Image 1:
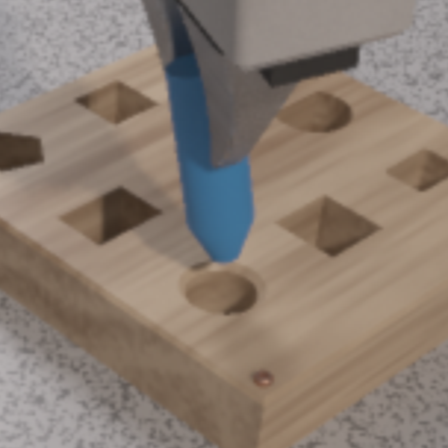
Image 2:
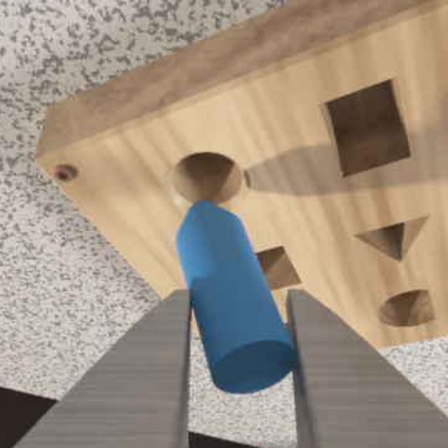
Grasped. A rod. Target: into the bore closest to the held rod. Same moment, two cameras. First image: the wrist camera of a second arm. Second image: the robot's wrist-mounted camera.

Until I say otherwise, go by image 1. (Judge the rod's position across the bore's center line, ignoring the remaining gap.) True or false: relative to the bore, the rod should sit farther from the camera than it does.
True
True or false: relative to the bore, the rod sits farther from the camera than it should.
False
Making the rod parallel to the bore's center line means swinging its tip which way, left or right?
Left
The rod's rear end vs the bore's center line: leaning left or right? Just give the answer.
Left
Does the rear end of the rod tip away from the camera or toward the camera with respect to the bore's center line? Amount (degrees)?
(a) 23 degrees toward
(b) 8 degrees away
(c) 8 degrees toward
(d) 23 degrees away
b
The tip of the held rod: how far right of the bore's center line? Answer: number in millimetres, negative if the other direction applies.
-0.1
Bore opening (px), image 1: (222, 286)
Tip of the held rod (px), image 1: (225, 256)
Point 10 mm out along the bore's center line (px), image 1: (226, 254)
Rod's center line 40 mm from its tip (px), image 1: (205, 99)
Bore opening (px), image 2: (207, 185)
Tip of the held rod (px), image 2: (201, 212)
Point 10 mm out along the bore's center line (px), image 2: (206, 213)
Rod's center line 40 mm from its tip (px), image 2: (243, 335)
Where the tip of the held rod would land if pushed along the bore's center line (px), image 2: (202, 183)
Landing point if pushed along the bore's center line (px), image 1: (221, 290)
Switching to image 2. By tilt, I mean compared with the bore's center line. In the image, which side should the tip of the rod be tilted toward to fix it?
Right
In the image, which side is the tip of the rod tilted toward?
Left
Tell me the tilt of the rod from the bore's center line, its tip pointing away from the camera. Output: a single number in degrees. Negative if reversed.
+9
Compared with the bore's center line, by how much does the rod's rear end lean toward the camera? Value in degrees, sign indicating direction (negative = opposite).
+9
